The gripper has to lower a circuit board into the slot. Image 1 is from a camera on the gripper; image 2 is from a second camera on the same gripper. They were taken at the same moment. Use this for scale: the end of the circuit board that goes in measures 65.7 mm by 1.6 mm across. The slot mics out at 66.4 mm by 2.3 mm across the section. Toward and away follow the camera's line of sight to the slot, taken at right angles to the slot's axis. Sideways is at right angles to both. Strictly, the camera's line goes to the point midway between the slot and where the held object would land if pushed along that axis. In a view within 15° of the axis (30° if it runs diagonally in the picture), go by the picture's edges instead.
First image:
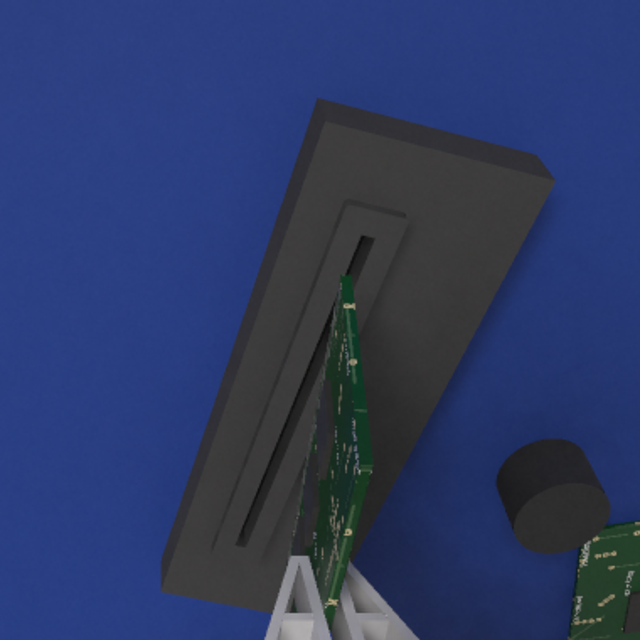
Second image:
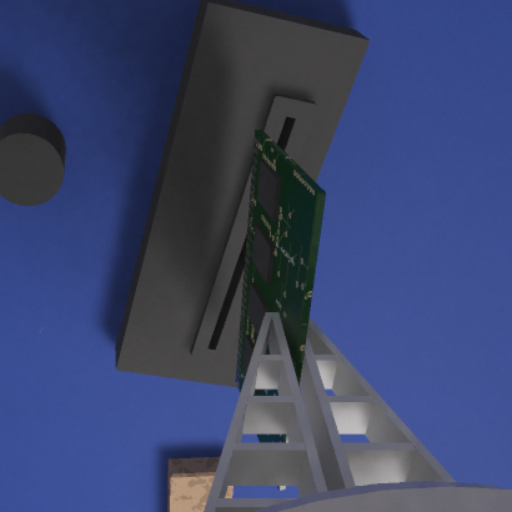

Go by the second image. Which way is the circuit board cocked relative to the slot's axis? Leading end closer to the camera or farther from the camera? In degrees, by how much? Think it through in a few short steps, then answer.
If it were straight, the circuit board would be seen about 31° from end-on
It's seen about 28° from end-on
Its tail end leans 31 - 28 = 3° closer to the camera, so its leading end points farther from the camera
Answer: 3° farther
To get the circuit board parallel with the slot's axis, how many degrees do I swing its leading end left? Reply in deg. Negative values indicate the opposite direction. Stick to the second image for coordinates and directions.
-5
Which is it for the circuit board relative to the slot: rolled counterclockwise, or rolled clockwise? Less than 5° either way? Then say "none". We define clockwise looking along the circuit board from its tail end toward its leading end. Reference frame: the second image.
counterclockwise
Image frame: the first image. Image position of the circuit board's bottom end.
(312, 448)
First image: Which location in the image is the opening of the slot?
(295, 412)
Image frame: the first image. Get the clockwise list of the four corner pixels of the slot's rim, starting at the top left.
(360, 238), (374, 241), (246, 545), (235, 543)
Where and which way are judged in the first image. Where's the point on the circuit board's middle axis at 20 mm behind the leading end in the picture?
(317, 530)
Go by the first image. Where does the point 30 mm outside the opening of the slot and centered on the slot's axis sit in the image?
(312, 517)
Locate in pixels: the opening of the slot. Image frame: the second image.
(247, 245)
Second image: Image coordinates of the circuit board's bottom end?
(247, 267)
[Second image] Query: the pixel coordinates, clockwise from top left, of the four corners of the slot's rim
(285, 118), (295, 120), (216, 348), (208, 347)
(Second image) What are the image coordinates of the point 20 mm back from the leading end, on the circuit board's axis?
(268, 305)
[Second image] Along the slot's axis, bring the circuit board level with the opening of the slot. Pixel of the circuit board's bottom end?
(239, 245)
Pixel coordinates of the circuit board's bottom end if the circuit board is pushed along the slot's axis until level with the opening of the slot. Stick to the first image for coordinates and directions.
(306, 412)
